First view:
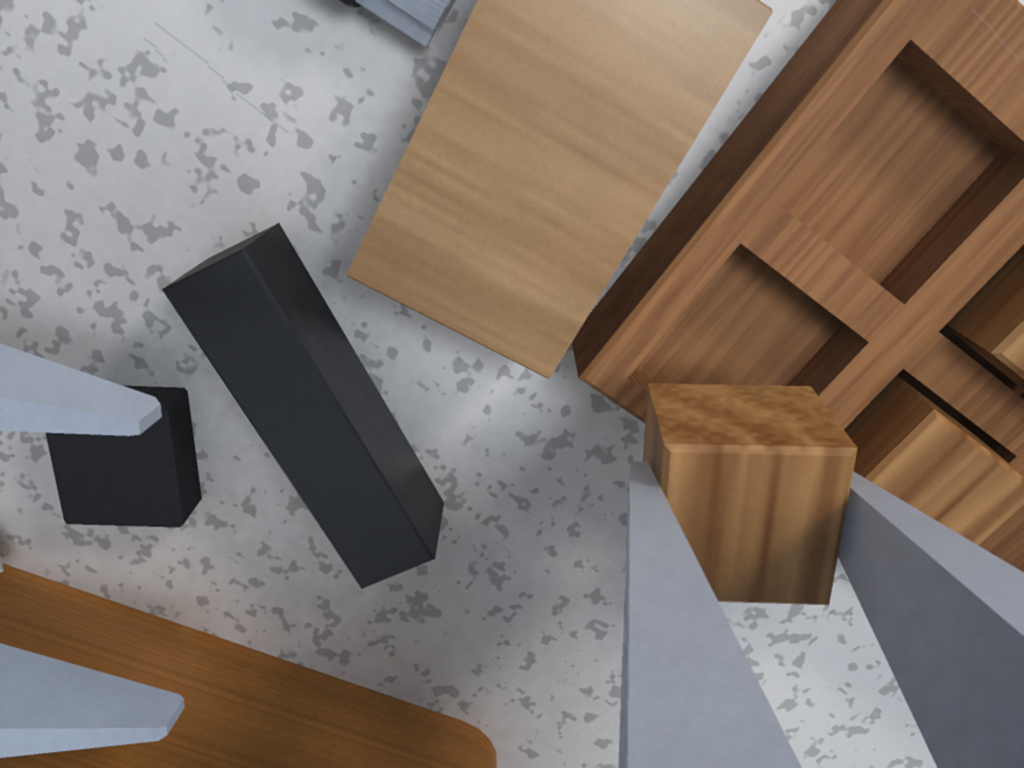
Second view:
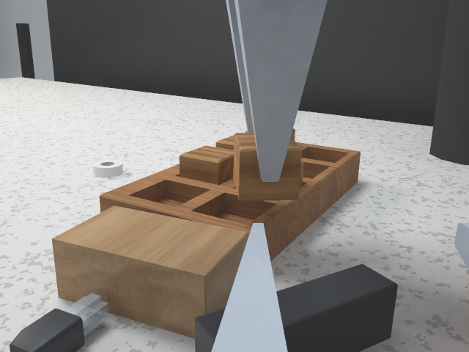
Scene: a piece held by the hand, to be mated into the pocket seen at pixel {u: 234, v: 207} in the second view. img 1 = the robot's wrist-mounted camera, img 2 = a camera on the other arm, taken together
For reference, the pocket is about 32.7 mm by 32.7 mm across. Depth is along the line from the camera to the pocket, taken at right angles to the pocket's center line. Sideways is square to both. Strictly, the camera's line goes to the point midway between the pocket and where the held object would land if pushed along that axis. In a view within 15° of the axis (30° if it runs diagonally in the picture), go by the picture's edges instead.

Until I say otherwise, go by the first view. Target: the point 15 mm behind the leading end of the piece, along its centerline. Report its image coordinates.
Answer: (736, 495)
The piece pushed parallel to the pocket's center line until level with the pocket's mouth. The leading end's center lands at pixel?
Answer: (706, 426)
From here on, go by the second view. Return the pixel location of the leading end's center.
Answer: (264, 189)
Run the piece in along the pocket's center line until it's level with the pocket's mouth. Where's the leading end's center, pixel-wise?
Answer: (263, 211)
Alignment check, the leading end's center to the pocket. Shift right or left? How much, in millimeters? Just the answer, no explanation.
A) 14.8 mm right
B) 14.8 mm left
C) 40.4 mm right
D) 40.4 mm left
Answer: B
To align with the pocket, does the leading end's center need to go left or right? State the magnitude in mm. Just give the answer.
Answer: 14.8 mm left
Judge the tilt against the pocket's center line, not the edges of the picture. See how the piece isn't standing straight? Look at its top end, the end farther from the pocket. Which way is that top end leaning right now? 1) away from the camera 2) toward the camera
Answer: 2
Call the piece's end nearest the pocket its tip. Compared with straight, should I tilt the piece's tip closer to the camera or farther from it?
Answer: Closer to the camera.
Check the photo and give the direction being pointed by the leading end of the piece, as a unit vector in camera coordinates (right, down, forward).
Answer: [-0.01, 0.94, 0.35]
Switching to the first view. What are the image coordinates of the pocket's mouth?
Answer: (747, 360)
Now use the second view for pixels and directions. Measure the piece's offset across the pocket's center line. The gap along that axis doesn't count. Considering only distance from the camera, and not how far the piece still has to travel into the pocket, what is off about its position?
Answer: It is too close to the camera
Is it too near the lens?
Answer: Yes
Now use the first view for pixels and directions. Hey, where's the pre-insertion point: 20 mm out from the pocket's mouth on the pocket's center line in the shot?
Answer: (778, 402)
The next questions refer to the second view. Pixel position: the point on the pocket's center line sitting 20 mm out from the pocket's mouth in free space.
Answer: (235, 170)
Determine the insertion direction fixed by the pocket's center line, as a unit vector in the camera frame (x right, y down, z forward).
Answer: [-0.02, 0.95, 0.31]
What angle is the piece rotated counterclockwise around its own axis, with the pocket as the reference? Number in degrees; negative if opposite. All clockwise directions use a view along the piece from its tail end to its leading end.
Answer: 36
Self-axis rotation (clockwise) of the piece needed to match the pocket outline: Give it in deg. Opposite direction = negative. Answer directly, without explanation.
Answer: 36
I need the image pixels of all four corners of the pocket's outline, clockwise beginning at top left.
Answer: (190, 210), (224, 192), (276, 203), (246, 224)
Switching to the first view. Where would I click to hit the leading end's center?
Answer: (720, 454)
